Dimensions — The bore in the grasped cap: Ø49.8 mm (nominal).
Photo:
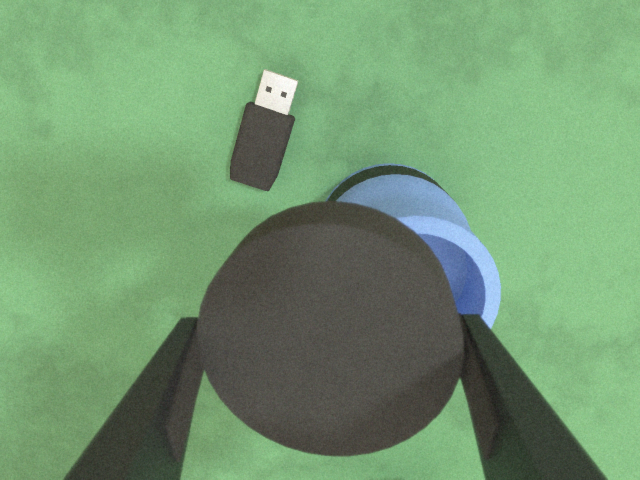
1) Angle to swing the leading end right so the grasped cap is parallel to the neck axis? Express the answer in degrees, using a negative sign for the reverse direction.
-6

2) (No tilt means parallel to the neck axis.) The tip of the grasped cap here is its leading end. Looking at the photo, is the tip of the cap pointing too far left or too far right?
It's pointing too far right.

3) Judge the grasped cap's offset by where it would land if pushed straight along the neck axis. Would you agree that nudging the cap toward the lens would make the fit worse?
Yes

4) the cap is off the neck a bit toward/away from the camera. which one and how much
toward, 11.7 mm
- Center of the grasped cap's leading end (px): (333, 312)
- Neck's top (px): (411, 302)
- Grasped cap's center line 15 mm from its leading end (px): (326, 349)
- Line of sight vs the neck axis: 29°
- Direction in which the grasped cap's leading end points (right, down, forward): [0.12, -0.34, 0.93]
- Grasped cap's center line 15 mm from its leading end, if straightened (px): (334, 349)
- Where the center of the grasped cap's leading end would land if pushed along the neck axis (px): (332, 277)
